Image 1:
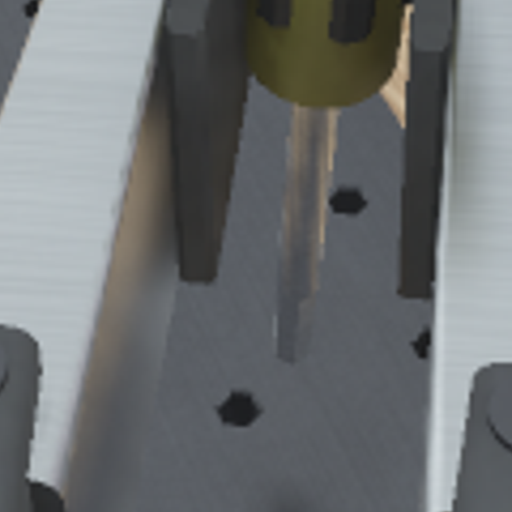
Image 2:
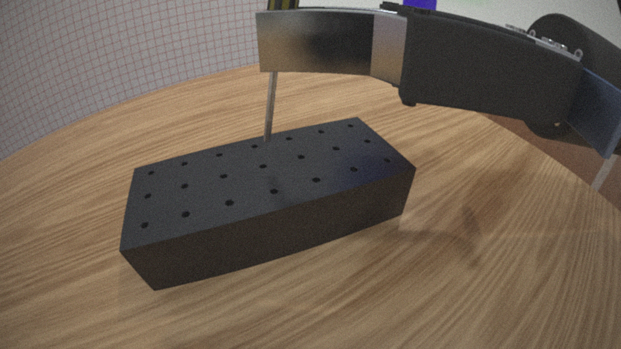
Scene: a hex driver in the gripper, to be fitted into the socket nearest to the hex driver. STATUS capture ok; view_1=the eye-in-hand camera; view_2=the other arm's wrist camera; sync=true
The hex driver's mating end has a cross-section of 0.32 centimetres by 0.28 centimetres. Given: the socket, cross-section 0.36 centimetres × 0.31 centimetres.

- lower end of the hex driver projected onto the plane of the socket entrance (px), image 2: (269, 160)
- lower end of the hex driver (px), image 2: (267, 140)
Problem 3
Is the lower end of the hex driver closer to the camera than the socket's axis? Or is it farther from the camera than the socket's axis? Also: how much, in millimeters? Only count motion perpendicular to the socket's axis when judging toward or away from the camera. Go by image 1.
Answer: 2.4 mm closer
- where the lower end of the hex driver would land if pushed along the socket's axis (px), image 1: (290, 430)
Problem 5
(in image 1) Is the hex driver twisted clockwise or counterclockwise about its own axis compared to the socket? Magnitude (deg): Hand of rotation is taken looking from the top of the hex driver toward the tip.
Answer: Unclear from this view: probably between 23° clockwise and 9° counterclockwise. I'd look again from closer, or from another side.
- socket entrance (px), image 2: (263, 165)
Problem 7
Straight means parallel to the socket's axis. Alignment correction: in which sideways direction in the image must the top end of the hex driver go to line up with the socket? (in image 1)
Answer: Left
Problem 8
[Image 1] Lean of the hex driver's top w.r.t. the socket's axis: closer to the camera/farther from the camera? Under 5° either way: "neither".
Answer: closer
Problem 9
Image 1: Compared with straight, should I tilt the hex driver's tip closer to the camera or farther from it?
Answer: Closer to the camera.
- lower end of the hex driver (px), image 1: (290, 348)
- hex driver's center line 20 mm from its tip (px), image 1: (304, 210)
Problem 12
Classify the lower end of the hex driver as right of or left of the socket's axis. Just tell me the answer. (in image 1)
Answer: right
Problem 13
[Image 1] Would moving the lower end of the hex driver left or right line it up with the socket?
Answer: left
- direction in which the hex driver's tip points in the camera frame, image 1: [-0.06, 0.63, 0.77]
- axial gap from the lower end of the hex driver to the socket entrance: 10.6 mm
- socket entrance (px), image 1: (238, 408)
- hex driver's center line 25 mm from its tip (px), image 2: (272, 87)
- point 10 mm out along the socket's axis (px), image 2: (260, 147)
